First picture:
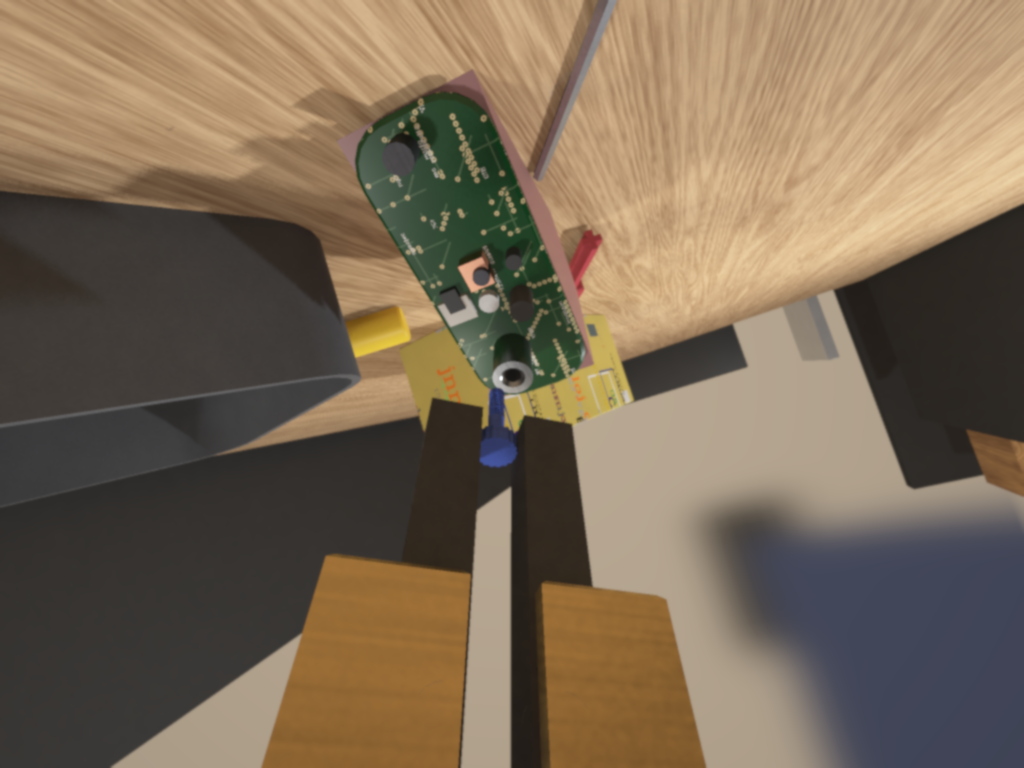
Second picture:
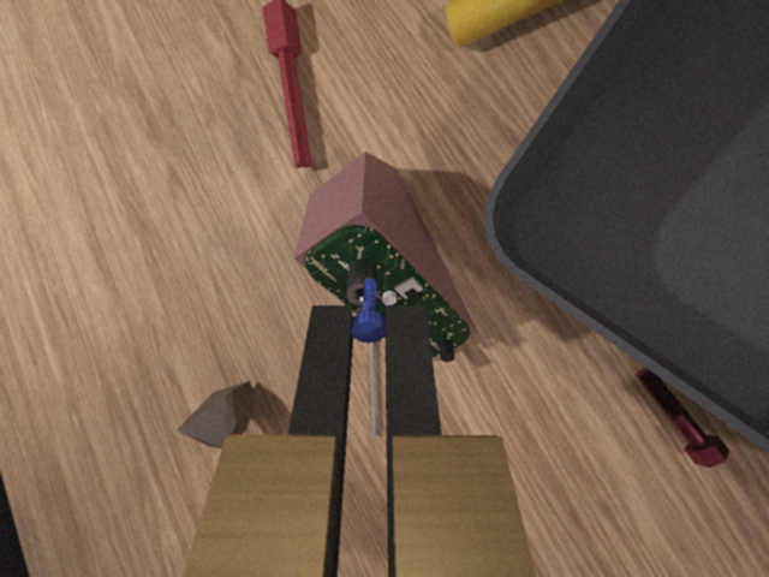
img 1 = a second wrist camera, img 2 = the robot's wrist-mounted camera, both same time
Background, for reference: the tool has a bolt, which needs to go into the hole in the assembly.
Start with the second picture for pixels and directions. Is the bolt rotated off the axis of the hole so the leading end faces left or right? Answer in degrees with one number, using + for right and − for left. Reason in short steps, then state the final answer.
Leading end at (370, 282)
10 mm back along its center line: (369, 306)
If it were straight, that would be at (369, 306)
The difference has a component of 0.0 px left
At about 3.42 px/mm, that's 0.0 / 3.42 = 0.0 mm
Its back end leans asin(0.0 / 10) = 0° that way
=> 0
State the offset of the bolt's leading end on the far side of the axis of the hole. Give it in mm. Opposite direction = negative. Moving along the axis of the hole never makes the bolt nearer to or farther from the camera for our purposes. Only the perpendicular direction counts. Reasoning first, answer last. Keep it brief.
The second picture: leading end at (370, 282), hole at (362, 294)
The first picture: leading end at (496, 393), hole at (512, 377)
Let g be the gap along the axis, d the offset away from the second picture's camera, and s the offset to the right in the second picture
s ≈ 2.3 mm
In the second picture it looks -4.0 mm out along the axis: 0.71 g + 0.7 d - 0.01 s = -4.0
In the first picture it looks 3.8 mm out along the axis: 0.63 g - 0.74 d - 0.25 s = 3.8
Solving: g = 0.1 mm, d = -5.8 mm
=> -5.8
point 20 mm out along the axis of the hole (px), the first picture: (514, 436)
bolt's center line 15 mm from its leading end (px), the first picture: (496, 436)
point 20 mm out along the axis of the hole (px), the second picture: (359, 345)
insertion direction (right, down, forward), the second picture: [0.00, -0.69, 0.72]
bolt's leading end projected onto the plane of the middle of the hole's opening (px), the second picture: (370, 282)
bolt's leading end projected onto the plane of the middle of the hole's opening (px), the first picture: (496, 392)
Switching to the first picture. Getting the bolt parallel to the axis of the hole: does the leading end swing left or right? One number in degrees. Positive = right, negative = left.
0
